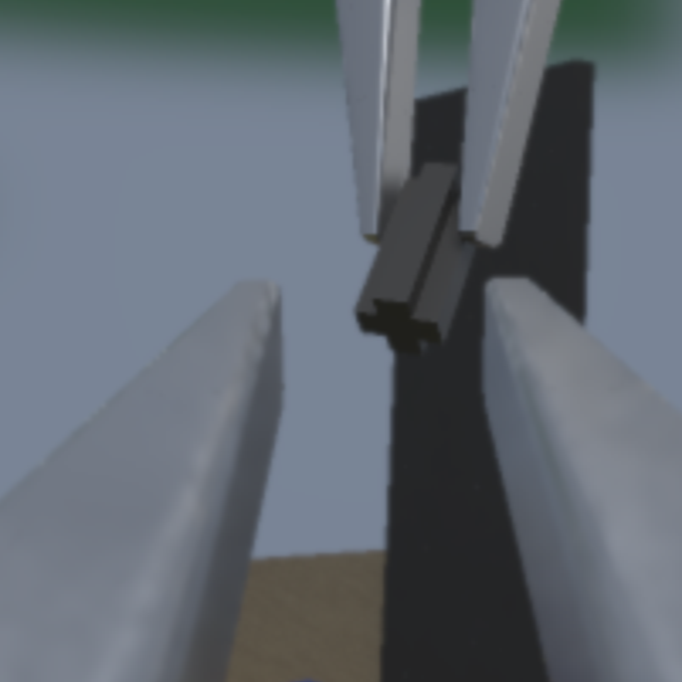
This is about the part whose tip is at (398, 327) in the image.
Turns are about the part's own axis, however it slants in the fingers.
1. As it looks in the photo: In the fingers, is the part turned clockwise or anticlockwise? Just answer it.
clockwise
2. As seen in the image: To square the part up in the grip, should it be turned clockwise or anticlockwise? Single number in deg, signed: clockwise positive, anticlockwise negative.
-11
